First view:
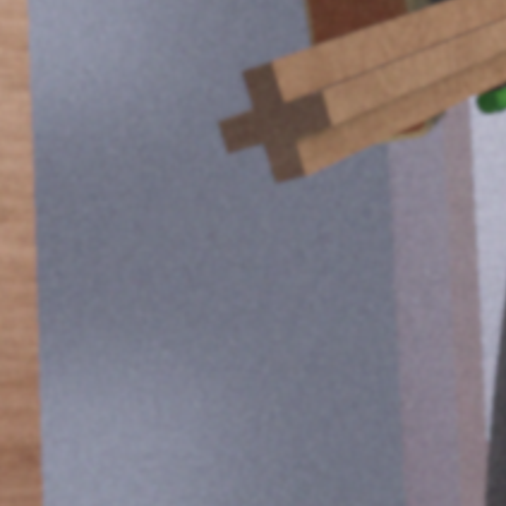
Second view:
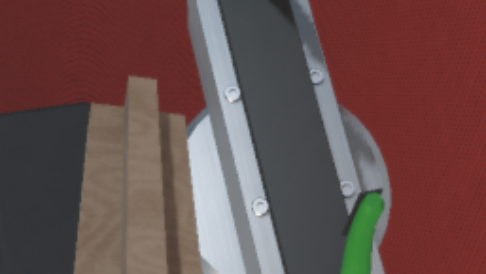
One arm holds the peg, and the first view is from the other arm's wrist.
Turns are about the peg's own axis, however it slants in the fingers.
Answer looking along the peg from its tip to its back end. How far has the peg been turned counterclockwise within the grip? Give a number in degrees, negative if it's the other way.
8
